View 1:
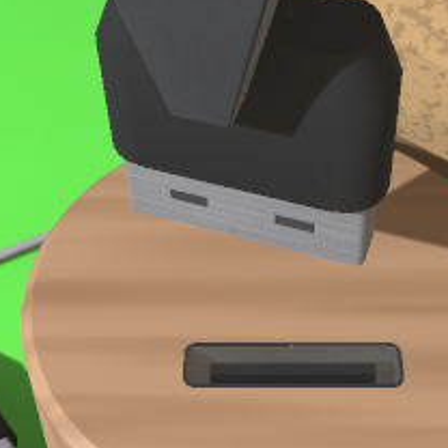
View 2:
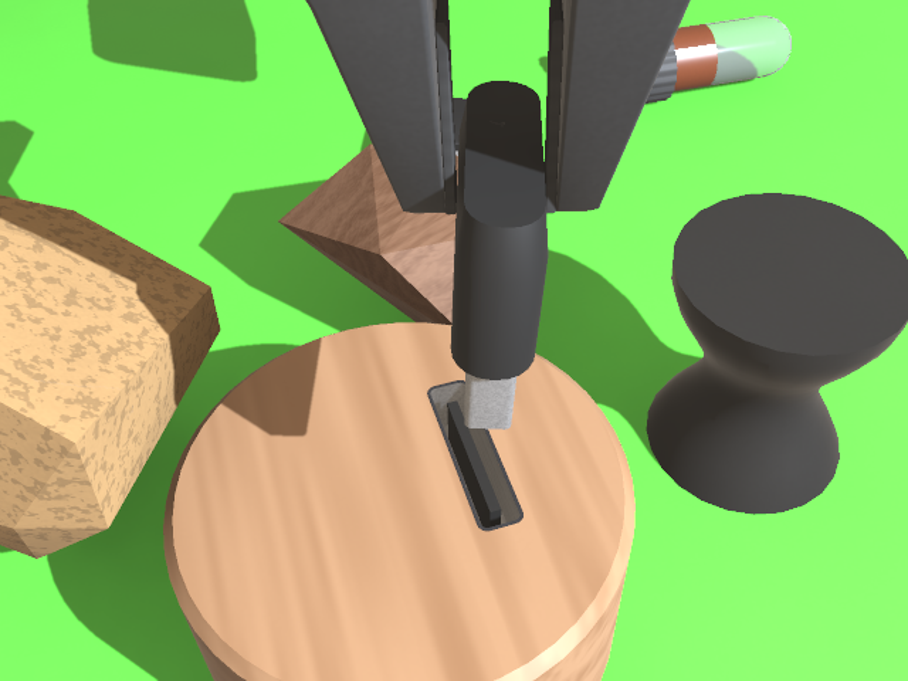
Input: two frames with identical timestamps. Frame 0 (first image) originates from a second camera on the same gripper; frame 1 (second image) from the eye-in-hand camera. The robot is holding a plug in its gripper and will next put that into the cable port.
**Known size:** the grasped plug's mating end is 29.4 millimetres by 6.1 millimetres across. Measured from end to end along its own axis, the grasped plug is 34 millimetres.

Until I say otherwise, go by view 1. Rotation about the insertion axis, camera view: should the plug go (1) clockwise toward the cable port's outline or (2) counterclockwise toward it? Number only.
2
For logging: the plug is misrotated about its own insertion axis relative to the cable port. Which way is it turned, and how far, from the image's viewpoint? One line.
clockwise 19 degrees
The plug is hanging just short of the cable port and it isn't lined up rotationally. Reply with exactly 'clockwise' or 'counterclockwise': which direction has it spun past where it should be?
clockwise
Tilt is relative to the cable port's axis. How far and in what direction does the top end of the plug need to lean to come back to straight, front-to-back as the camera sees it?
3° away from the camera
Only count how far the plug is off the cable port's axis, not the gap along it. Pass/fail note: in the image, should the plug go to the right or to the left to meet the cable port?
To the right
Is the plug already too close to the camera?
Yes
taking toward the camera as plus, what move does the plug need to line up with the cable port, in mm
-0.8 mm
